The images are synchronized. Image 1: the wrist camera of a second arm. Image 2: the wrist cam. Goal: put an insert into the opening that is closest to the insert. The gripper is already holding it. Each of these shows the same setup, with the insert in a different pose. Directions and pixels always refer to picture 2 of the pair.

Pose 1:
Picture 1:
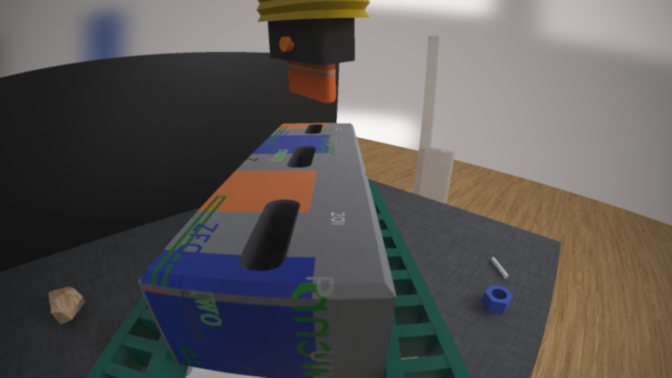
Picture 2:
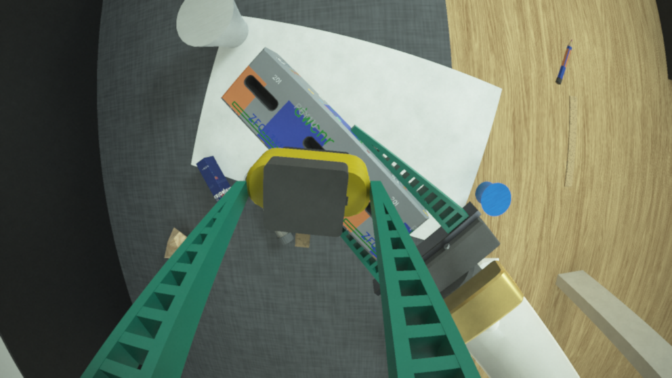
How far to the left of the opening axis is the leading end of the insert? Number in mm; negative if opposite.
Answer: -2

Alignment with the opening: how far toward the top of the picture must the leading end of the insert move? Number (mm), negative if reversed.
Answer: -3

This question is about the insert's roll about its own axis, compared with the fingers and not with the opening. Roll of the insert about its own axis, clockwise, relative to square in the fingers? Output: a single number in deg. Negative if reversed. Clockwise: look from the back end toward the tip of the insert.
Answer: 6

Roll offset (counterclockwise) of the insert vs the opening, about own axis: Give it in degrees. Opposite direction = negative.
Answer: 40
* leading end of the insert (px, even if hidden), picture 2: (317, 155)
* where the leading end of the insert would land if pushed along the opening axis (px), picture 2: (324, 150)
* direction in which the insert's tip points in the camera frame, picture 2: [0.02, -0.35, 0.93]

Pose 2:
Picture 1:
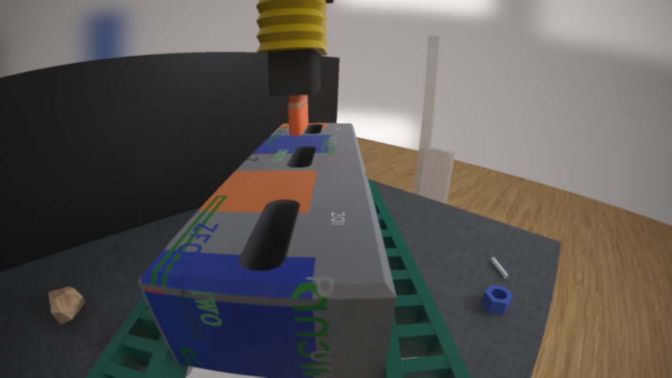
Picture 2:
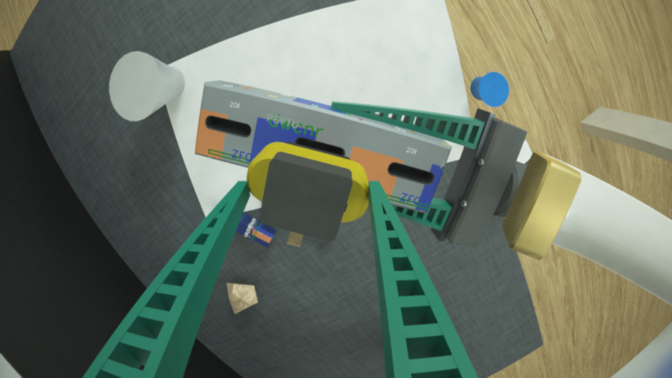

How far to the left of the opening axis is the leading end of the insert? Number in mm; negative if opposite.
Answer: 0

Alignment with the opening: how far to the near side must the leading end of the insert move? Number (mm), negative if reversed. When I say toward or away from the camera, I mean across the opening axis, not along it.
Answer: 1

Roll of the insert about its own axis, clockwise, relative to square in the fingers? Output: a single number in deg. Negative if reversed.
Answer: 15

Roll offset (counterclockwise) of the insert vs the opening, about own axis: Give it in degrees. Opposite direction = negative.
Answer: 0
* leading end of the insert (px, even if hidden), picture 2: (317, 155)
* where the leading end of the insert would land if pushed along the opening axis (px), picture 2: (318, 150)
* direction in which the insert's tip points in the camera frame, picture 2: [0.02, -0.36, 0.93]
